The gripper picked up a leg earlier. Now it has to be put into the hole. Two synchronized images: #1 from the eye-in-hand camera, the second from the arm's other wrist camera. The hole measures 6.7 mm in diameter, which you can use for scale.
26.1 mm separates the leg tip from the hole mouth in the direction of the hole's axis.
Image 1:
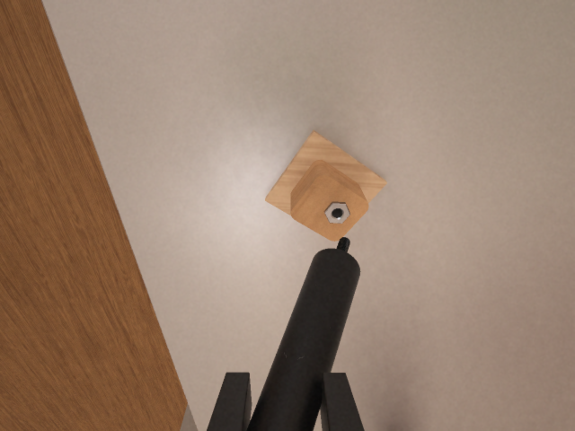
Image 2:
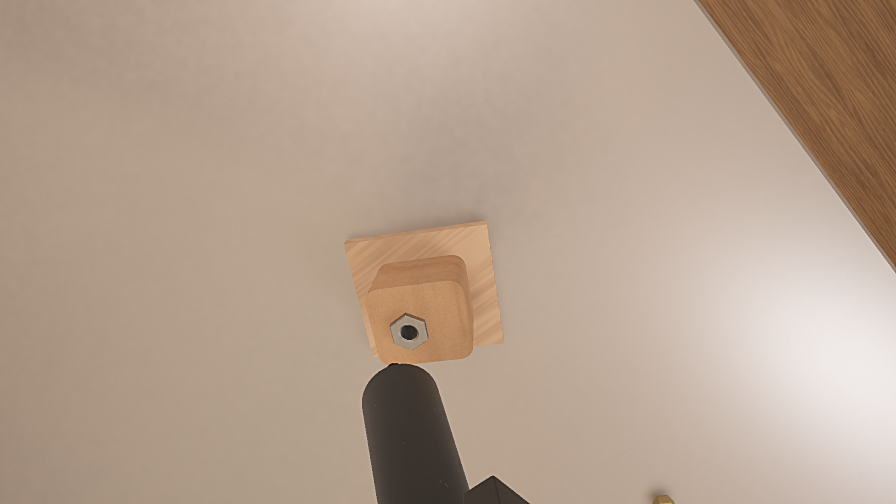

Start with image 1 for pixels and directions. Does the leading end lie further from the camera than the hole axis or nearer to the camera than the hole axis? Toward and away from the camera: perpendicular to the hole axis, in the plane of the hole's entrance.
Further

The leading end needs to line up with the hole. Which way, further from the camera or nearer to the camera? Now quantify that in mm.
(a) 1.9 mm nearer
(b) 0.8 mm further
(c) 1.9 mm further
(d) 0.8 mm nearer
a

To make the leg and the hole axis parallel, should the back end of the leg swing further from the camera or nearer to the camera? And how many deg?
7 deg further

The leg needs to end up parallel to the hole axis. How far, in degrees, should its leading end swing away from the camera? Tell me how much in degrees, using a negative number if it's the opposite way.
-7

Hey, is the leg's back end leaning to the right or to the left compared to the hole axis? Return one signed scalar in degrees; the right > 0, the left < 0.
-19

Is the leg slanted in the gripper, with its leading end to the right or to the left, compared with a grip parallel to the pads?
Right
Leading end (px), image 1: (344, 241)
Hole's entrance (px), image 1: (337, 213)
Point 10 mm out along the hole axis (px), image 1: (340, 222)
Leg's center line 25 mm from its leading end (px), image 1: (334, 270)
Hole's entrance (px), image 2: (408, 333)
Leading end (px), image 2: (393, 370)
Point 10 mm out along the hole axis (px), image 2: (405, 347)
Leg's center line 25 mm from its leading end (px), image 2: (401, 402)
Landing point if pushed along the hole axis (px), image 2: (404, 331)
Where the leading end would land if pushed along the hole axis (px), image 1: (337, 216)

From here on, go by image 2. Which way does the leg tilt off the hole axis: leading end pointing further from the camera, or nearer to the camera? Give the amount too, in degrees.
17 deg further
